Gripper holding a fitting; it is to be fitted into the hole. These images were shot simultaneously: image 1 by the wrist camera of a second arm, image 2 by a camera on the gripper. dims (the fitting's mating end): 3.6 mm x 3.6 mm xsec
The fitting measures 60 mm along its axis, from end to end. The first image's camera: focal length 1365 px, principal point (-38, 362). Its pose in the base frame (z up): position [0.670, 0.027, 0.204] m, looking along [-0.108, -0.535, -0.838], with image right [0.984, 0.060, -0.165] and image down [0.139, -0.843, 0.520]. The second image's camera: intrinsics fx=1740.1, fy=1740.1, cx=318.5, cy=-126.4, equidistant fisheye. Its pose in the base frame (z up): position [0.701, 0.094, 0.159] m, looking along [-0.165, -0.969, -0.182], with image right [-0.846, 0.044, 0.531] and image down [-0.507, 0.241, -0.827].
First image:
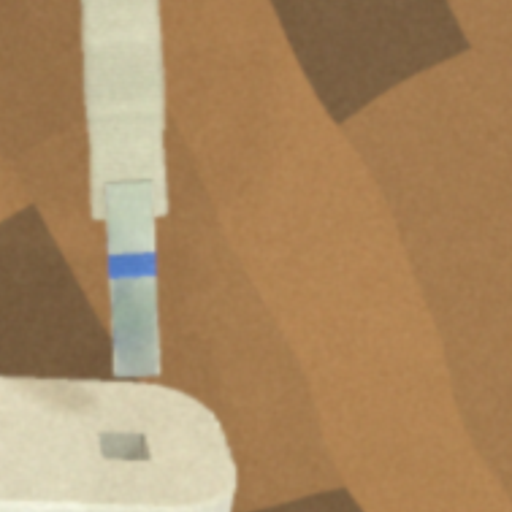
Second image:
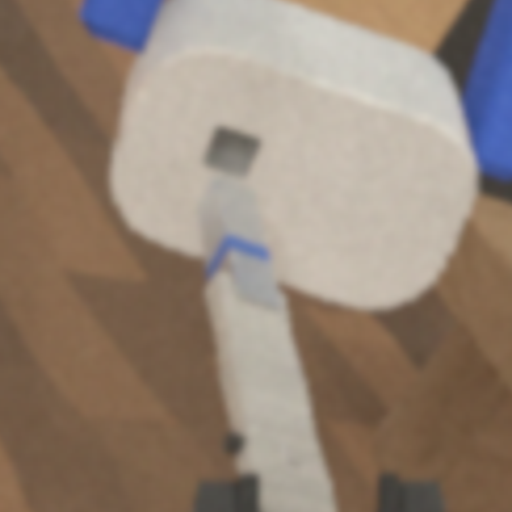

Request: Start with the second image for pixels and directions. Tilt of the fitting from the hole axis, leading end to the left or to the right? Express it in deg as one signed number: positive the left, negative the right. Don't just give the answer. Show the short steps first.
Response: Leading end at (224, 197)
30 mm back along its center line: (276, 441)
If it were straight, that would be at (215, 400)
The difference has a component of 62.6 px to the right
At about 15.6 px/mm, that's 62.6 / 15.6 = 4.0 mm
Its tail end leans asin(4.0 / 30) = 8° that way, so its leading end points to the left
Answer: 8

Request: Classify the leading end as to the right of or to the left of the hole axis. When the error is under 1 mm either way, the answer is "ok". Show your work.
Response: Leading end at (224, 197), hole at (231, 152)
Gap along the axis ≈ 7.3 mm
Pushed straight in, it lands at (226, 159)
Its miss has a component of 5.0 px to the left
Scale that way ≈ 12.05 px/mm
Offset = 5.0 / 12.05 = 0.4 mm
Answer: ok

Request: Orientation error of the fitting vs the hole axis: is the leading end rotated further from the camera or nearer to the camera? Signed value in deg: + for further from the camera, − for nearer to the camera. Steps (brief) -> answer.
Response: If it were straight, the fitting would be seen about 26° from end-on
It's seen about 33° from end-on
Its tail end leans 33 - 26 = 7° further from the camera, so its leading end points nearer to the camera
Answer: -7

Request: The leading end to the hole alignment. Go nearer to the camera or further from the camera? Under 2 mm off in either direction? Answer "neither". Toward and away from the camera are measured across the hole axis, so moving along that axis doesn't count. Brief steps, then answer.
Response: The second image: leading end at (224, 197), hole at (231, 152)
The first image: leading end at (136, 366), hole at (124, 445)
Let g be the gap along the axis, d the offset away from the second image's camera, and s the offset to the right in the second image
s ≈ -0.4 mm
In the second image it looks 3.6 mm out along the axis: 0.41 g + 0.91 d = 3.6
In the first image it looks 6.5 mm out along the axis: 0.83 g + 0.48 d - 0.28 s = 6.5
Solving: g = 7.3 mm, d = 0.7 mm
Answer: neither
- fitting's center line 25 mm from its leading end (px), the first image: (122, 62)
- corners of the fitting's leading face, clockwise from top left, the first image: (113, 357), (157, 354), (160, 375), (114, 378)
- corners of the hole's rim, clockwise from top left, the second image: (216, 123), (263, 139), (246, 180), (200, 165)
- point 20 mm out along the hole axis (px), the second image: (227, 265)
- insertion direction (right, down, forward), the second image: [-0.03, -0.26, 0.96]
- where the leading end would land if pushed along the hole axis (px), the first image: (125, 440)
